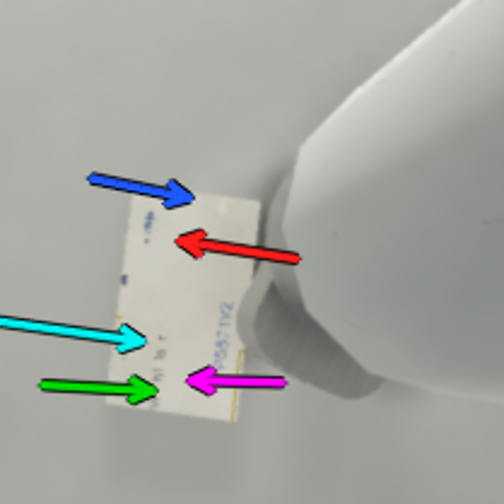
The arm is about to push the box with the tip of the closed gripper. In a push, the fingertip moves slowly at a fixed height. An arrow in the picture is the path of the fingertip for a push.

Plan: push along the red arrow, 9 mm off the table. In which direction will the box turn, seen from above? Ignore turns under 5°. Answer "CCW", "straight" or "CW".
CCW

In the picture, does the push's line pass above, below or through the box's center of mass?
Above it

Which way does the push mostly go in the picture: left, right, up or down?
left

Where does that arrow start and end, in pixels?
From [296, 258] to [181, 241]
